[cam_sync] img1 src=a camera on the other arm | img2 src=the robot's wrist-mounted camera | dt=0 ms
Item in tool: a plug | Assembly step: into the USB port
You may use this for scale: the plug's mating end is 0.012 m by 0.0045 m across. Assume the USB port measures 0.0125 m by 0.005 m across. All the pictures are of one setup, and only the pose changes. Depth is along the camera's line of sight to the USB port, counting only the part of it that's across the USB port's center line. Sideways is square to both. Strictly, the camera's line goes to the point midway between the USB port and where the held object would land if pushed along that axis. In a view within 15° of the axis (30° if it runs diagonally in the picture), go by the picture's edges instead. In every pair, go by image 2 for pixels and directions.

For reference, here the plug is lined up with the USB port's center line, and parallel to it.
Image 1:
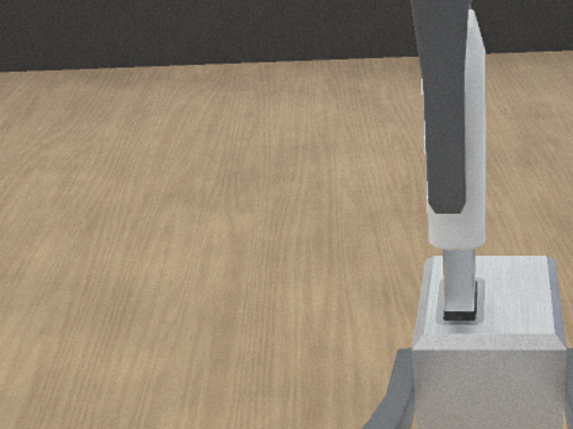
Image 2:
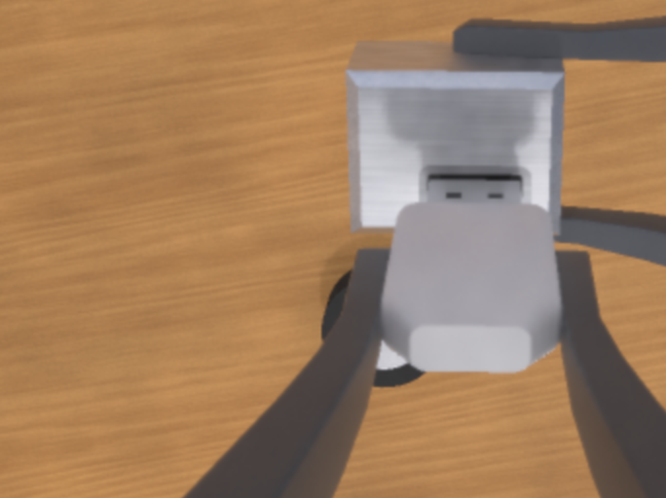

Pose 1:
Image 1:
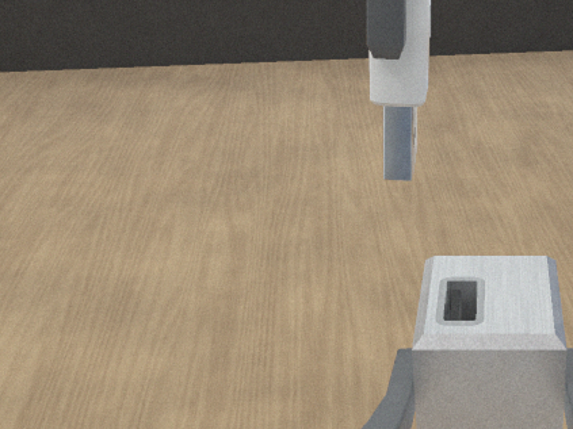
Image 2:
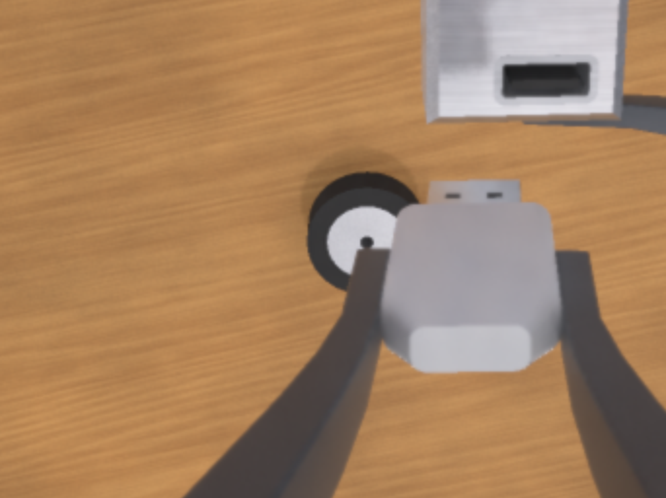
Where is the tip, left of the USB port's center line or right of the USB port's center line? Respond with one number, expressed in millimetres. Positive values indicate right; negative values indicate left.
-13.9

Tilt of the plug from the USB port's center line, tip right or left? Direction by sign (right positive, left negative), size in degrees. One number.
4.5

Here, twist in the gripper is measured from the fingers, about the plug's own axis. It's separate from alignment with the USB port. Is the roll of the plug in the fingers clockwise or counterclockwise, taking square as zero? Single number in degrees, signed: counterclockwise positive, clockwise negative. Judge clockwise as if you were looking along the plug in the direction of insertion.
1.8

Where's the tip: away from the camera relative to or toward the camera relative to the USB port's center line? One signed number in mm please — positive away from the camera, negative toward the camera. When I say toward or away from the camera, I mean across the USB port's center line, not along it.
5.9

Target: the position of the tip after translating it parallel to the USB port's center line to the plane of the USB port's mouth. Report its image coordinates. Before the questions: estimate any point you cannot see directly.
(464, 145)

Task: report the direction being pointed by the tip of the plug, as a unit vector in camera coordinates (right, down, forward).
[0.01, -0.36, 0.93]

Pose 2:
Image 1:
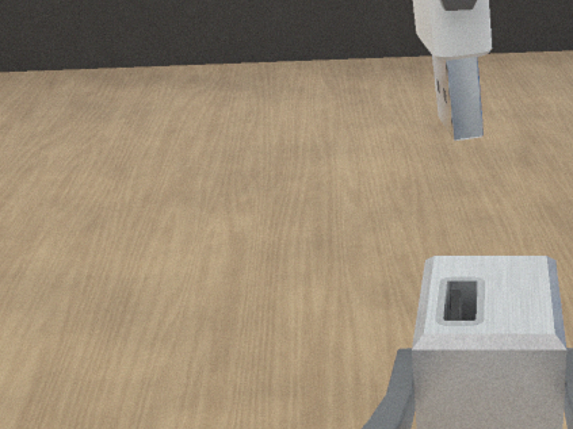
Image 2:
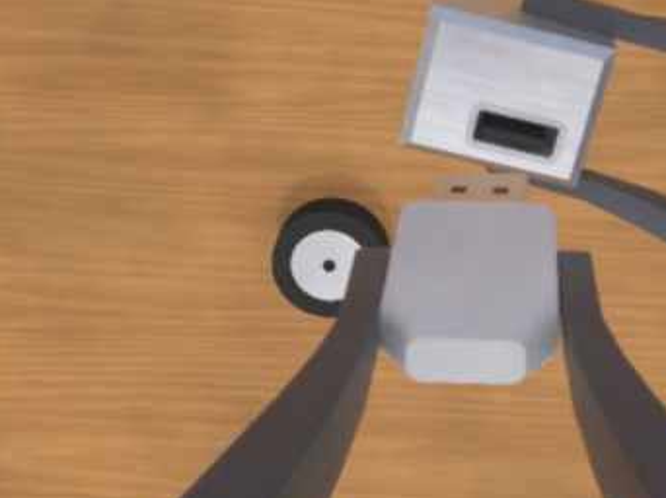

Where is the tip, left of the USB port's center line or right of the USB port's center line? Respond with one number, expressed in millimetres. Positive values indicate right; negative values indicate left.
-5.0

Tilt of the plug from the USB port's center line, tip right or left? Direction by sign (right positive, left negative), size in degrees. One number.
1.9

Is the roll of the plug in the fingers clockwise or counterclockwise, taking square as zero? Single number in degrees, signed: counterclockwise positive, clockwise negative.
0.1

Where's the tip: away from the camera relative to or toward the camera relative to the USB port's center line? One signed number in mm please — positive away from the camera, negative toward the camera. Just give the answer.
-1.7

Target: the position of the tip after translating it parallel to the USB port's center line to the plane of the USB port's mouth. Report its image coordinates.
(482, 124)

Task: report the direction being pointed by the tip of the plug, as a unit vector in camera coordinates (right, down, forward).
[0.04, -0.41, 0.91]

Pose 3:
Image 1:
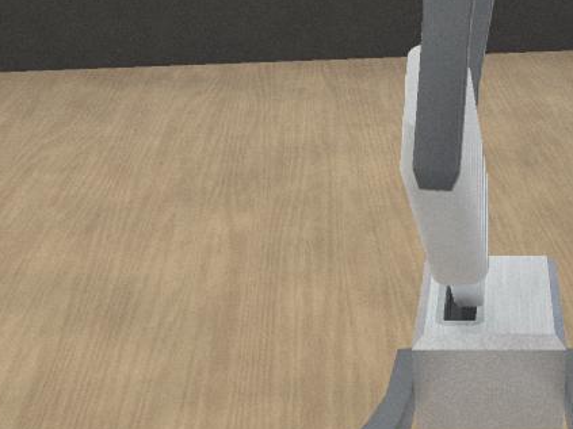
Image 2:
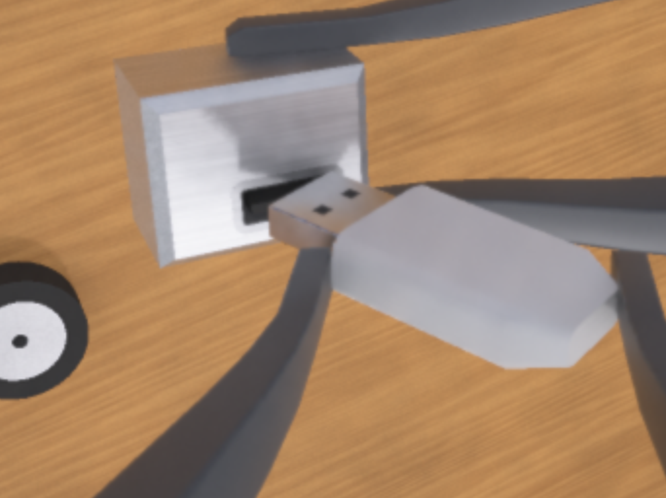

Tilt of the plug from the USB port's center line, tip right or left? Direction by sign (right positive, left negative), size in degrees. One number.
-22.8

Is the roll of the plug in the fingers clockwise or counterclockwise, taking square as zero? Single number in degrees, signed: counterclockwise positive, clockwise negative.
-7.3

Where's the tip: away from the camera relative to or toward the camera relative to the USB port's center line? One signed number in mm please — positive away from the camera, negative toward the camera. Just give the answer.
-1.4

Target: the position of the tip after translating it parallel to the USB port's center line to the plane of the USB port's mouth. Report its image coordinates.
(288, 187)

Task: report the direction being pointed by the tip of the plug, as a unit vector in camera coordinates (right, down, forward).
[-0.83, -0.32, 0.46]

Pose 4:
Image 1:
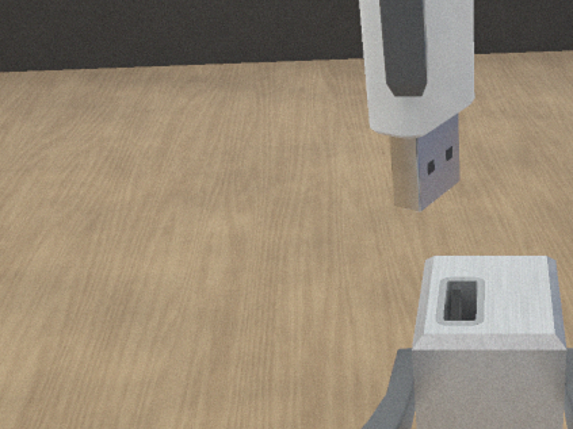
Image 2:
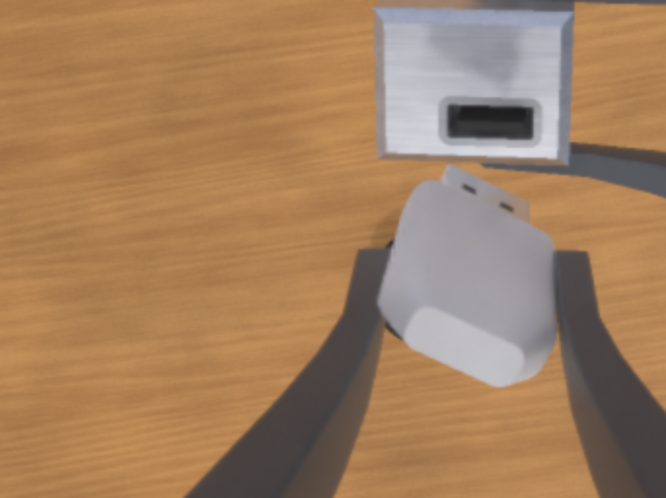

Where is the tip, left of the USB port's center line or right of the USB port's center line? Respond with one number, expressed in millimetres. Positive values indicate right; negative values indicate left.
0.9

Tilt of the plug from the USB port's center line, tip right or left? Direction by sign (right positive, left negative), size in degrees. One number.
-1.6

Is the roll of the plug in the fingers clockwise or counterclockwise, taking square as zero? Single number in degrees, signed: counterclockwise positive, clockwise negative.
-25.9

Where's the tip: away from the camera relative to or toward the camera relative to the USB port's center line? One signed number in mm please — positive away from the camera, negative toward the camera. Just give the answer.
4.3

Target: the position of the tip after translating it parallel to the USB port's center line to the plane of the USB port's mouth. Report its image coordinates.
(490, 151)

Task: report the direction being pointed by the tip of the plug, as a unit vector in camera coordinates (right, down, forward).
[0.05, -0.35, 0.94]

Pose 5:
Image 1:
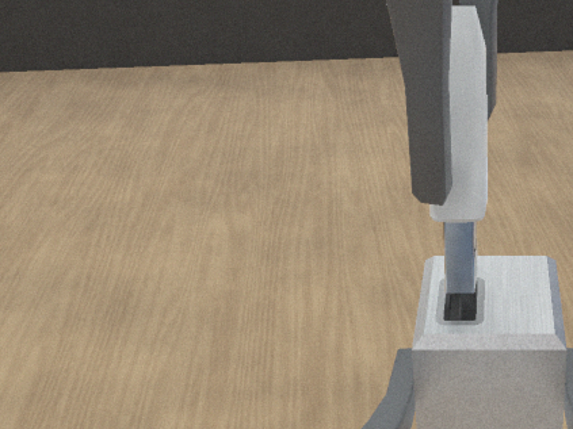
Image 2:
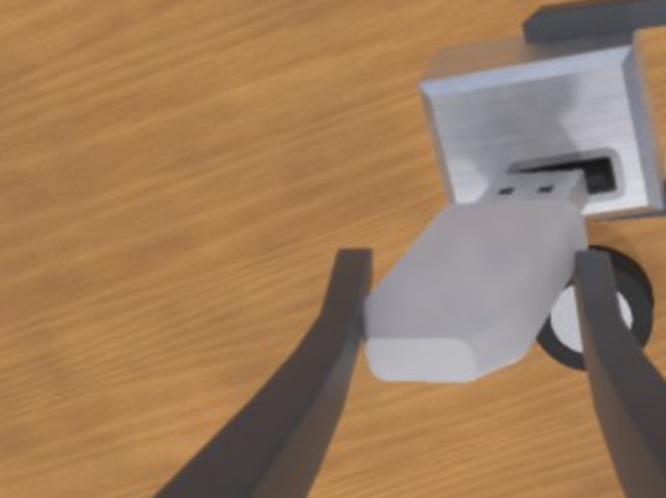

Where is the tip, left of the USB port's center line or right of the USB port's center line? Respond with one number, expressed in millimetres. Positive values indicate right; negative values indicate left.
-2.8

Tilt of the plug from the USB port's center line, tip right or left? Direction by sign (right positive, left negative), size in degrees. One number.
10.9

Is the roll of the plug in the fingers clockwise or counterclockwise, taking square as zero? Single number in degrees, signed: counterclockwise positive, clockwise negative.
13.0

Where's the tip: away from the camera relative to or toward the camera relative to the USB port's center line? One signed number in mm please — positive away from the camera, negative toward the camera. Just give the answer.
1.1

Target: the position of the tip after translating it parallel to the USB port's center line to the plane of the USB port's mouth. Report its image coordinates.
(543, 183)

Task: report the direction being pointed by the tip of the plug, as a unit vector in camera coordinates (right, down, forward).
[0.34, -0.42, 0.84]
